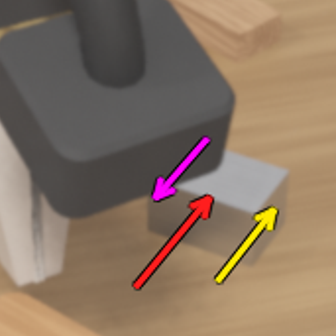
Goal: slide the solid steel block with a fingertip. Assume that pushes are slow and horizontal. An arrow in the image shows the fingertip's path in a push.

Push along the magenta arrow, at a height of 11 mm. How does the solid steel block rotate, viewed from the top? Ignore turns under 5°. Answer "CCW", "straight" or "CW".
CCW
